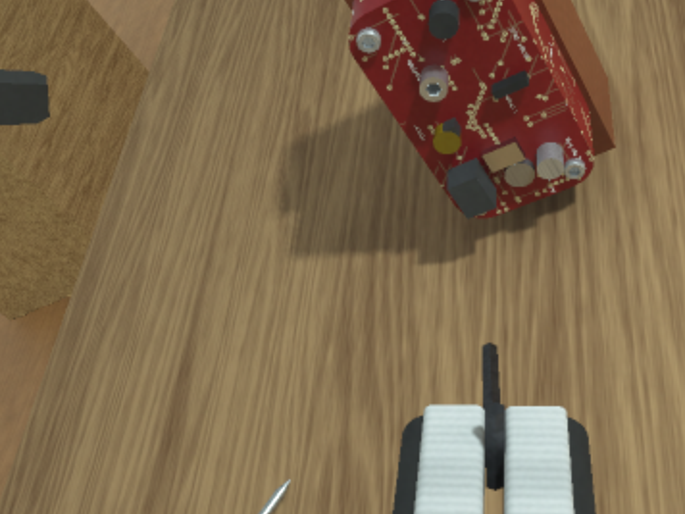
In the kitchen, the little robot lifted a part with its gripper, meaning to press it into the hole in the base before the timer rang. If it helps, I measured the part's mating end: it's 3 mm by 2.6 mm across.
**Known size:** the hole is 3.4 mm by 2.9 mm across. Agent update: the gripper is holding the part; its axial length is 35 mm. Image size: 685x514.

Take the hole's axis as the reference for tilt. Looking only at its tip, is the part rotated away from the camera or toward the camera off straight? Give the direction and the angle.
Away from the camera, 17°

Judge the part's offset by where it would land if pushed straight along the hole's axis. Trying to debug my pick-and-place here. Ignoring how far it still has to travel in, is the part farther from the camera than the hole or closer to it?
Closer

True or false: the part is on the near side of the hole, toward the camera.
True

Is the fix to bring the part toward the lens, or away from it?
Away from the lens, 7 mm.

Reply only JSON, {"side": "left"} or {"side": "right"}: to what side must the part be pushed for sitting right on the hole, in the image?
{"side": "left"}

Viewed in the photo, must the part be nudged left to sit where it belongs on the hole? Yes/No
Yes
